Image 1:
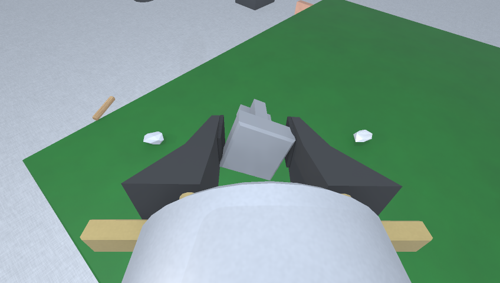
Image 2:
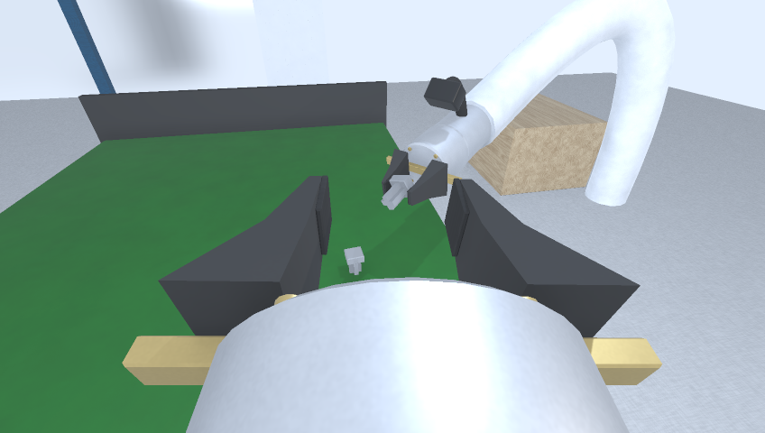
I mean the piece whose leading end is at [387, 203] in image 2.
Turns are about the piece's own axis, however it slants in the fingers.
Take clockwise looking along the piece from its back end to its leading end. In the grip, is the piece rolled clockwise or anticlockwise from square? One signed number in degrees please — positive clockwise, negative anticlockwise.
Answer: +20
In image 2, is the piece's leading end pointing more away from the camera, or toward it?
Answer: Toward
